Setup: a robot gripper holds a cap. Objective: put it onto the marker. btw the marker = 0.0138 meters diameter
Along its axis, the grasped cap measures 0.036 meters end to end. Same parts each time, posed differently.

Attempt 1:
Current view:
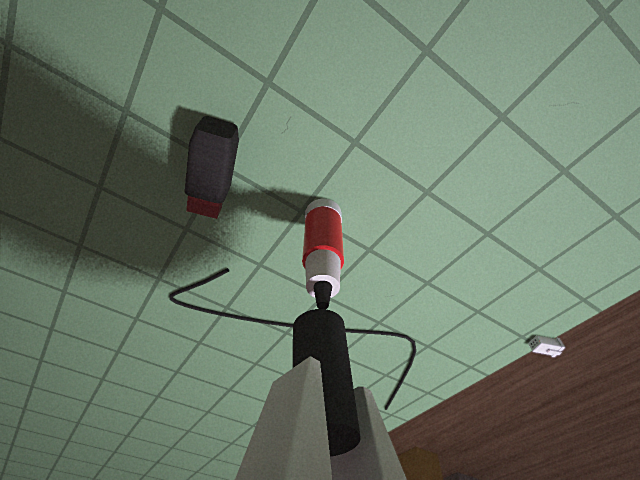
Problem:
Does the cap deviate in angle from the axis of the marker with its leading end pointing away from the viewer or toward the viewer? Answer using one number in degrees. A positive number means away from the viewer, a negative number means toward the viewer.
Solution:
+2
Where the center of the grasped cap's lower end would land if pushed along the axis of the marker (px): (319, 309)
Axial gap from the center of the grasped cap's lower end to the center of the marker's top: 7.1 mm

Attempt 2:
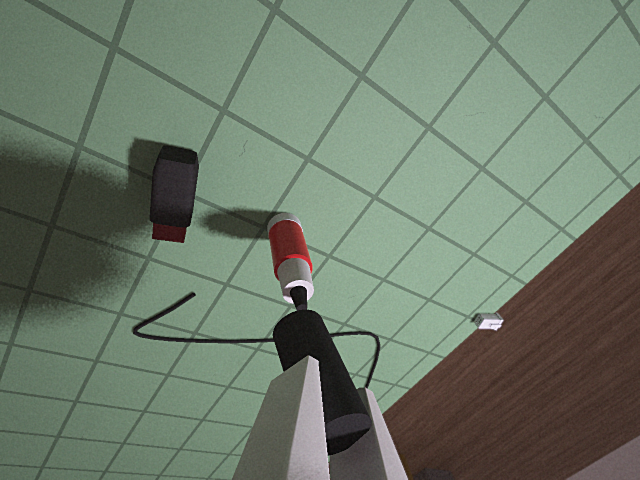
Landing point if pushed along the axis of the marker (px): (291, 297)
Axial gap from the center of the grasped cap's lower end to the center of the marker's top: 14.9 mm

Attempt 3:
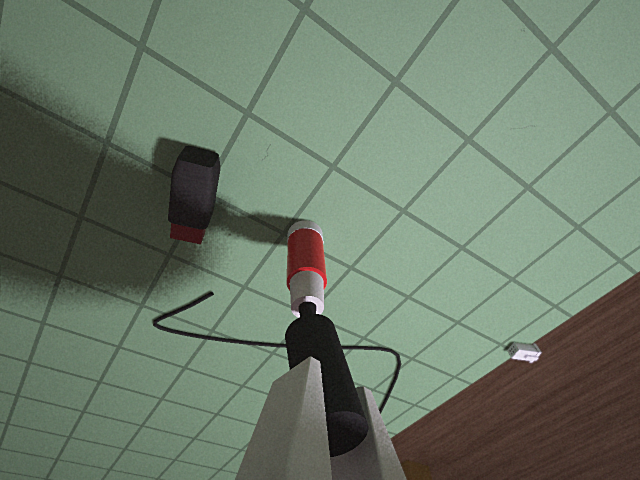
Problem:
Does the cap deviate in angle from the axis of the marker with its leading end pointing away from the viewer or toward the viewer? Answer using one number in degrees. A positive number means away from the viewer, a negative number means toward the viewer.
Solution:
+8
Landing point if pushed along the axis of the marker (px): (309, 319)
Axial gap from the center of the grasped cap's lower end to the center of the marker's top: 6.1 mm
